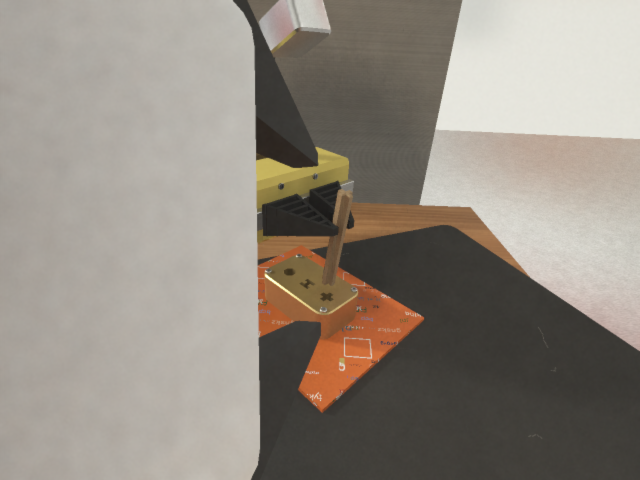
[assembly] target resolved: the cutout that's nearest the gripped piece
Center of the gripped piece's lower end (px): x=328, y=282
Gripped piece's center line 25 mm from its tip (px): x=332, y=257
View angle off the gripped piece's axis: 48.2 deg
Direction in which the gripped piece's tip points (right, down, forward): [-0.13, 0.80, 0.58]
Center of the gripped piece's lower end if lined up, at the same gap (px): x=327, y=285
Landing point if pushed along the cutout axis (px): x=327, y=294
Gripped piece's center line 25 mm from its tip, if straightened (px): x=330, y=256
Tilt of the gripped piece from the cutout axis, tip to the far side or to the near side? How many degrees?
4.5 deg to the far side
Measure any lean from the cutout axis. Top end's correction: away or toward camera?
away
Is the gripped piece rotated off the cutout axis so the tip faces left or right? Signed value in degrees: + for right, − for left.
-5.1
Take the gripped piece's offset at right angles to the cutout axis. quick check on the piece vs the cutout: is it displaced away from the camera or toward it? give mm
away from the camera, 4 mm
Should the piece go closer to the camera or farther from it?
Closer
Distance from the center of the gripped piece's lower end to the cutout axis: 4 mm
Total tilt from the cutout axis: 6.8 deg
